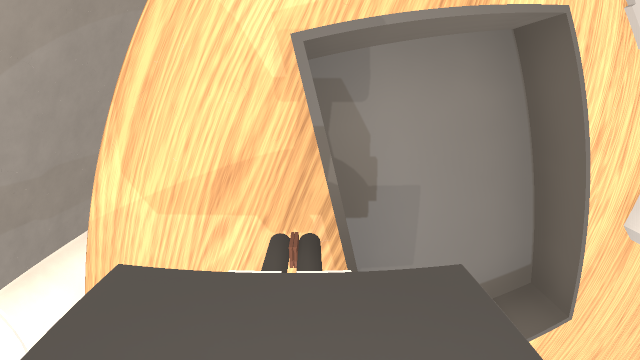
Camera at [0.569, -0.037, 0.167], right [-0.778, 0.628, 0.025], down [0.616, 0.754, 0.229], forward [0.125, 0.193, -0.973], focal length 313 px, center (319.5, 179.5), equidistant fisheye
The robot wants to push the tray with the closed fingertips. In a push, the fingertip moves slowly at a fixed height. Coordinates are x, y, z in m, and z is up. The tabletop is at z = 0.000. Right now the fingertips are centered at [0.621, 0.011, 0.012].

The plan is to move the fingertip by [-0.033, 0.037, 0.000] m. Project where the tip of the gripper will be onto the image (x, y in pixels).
[384, 252]

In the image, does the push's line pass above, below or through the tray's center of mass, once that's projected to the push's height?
Below it

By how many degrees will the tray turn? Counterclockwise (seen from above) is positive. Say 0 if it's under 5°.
13

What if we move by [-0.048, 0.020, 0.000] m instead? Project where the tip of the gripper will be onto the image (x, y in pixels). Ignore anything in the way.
[388, 215]
